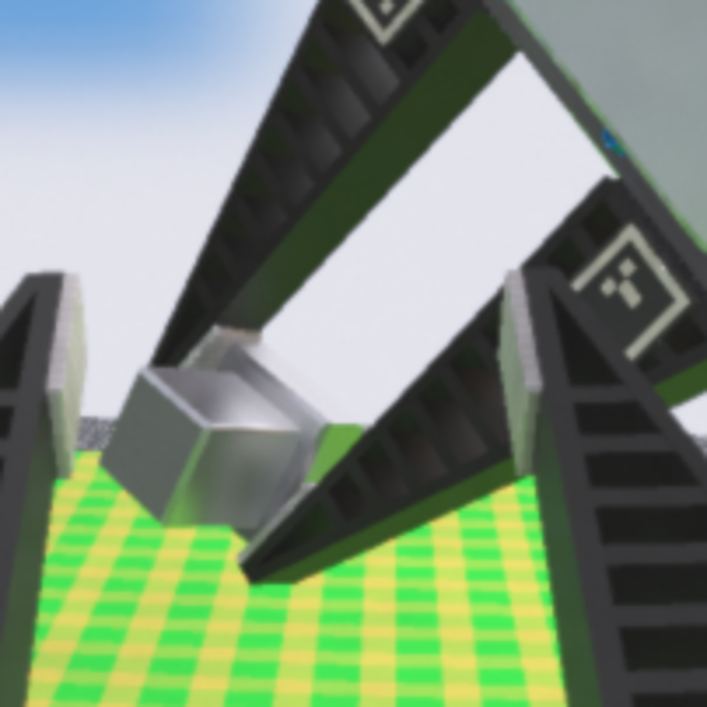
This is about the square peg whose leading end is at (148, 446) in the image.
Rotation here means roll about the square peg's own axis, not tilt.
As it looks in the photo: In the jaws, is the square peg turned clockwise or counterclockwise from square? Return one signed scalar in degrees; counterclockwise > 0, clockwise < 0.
19

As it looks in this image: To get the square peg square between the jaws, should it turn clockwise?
Yes
